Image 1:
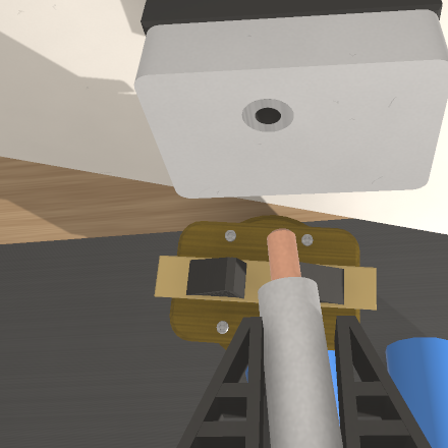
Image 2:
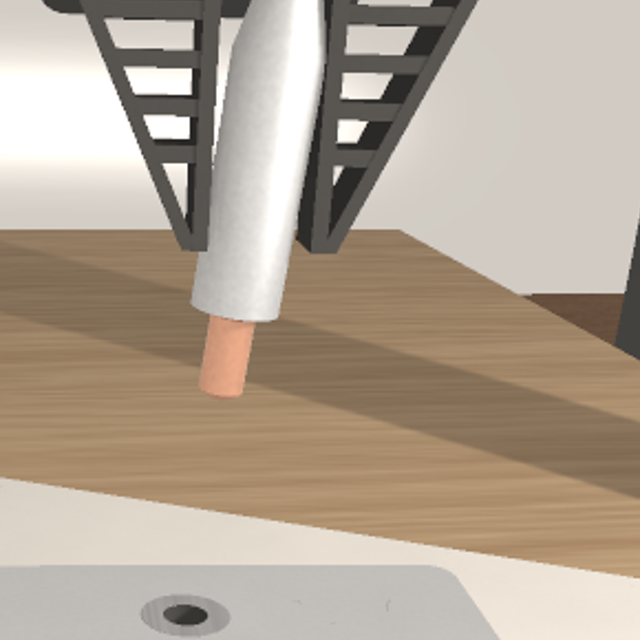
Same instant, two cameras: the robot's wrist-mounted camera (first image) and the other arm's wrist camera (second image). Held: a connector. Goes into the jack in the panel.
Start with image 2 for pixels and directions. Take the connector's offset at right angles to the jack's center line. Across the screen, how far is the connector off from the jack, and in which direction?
3 mm to the right
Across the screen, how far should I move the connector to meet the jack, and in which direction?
3 mm to the left
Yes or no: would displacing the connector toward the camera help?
Yes
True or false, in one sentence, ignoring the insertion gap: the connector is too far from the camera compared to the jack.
True, it is too far from the camera.
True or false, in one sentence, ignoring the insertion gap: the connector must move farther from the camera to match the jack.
False, it must not move farther from the camera.
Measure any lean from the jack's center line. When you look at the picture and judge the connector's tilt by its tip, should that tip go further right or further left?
The tip should go further right.
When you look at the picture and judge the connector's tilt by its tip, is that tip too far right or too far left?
The tip is too far left.
